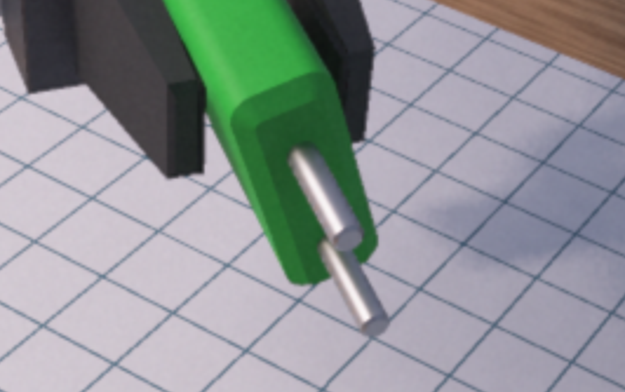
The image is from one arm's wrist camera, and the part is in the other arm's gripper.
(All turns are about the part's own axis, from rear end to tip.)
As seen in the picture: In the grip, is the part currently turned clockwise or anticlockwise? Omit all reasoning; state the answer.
anticlockwise
